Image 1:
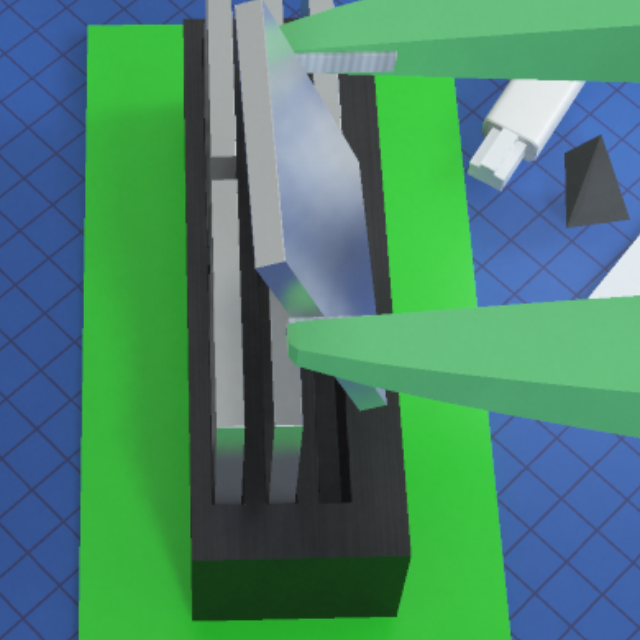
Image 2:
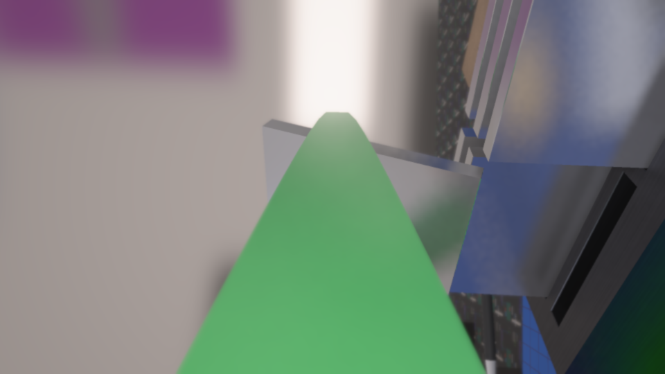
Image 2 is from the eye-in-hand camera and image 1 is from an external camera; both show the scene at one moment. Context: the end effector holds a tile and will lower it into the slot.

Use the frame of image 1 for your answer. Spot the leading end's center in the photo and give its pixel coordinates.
(359, 282)
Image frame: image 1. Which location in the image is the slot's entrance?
(328, 378)
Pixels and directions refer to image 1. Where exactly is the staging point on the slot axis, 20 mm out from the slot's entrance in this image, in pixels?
(333, 342)
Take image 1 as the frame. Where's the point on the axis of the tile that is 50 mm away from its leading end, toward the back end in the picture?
(293, 181)
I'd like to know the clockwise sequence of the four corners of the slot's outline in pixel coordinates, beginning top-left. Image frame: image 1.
(307, 262), (336, 262), (351, 501), (320, 502)
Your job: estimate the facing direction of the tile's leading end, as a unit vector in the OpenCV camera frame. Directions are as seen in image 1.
[0.33, 0.50, 0.80]
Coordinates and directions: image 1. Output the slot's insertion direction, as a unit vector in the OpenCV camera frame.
[-0.03, 0.54, 0.84]
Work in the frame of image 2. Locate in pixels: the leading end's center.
(459, 256)
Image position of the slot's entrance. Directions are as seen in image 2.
(586, 258)
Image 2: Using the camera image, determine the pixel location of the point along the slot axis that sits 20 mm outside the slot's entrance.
(528, 255)
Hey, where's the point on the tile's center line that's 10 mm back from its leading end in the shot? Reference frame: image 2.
(430, 247)
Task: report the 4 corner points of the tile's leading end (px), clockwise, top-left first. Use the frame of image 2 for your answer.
(484, 167), (481, 178), (440, 326), (443, 313)
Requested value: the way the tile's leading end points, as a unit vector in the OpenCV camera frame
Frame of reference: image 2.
[0.91, 0.25, -0.32]
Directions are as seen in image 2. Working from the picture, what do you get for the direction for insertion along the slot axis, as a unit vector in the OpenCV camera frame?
[1.00, 0.04, -0.04]
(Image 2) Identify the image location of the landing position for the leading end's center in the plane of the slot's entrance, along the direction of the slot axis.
(596, 263)
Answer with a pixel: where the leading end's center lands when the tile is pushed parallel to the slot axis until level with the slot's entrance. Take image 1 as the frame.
(347, 366)
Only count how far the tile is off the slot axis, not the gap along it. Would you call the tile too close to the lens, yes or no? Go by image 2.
Yes
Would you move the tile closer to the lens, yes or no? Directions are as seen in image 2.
No
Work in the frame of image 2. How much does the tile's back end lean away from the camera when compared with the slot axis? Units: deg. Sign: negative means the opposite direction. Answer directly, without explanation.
15
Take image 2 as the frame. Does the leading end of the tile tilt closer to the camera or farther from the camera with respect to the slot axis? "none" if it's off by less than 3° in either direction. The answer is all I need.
closer
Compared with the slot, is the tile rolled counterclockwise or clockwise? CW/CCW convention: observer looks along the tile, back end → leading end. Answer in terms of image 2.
counterclockwise
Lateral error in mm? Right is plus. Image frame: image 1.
4.4 mm
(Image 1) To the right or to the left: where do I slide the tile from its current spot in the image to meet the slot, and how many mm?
To the left, 4.4 mm
